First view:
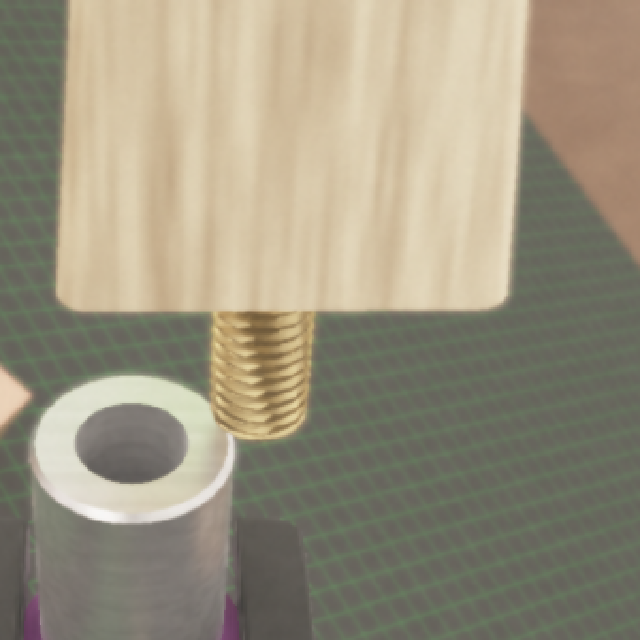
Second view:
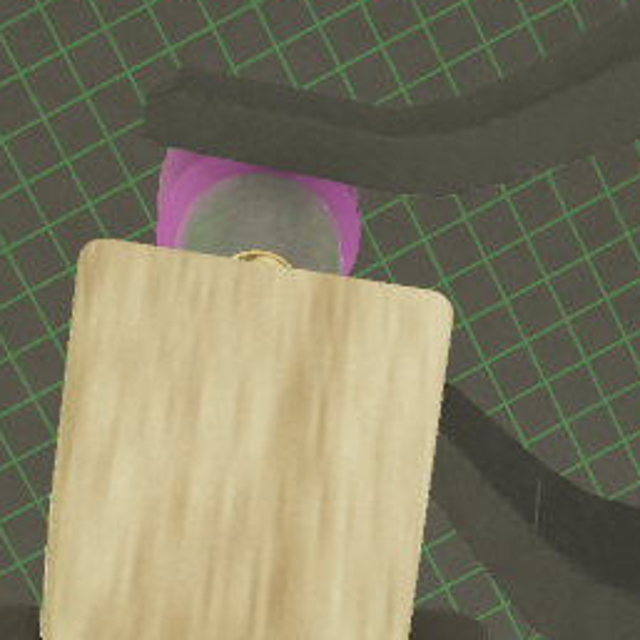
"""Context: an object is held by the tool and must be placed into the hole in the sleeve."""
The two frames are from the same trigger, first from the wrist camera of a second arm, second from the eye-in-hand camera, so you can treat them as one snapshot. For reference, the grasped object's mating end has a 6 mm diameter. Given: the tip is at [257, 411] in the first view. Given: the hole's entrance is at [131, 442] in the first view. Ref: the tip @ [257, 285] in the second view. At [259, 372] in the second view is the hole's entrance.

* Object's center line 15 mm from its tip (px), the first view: [269, 202]
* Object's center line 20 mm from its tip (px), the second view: [239, 455]
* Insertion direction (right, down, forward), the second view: [0.00, -0.66, 0.76]
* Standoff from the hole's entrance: 1 mm
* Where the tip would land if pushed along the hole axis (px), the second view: [257, 275]
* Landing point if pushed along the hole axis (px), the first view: [256, 427]

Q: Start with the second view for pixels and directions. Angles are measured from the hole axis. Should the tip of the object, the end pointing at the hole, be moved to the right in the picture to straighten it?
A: No

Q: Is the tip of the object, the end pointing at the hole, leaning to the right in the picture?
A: Yes

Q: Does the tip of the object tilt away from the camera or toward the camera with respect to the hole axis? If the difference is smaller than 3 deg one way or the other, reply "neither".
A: neither

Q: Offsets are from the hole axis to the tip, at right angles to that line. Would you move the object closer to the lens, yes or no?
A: No

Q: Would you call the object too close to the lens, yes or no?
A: Yes

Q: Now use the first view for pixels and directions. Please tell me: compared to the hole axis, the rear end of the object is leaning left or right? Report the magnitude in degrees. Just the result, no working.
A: 1 deg left
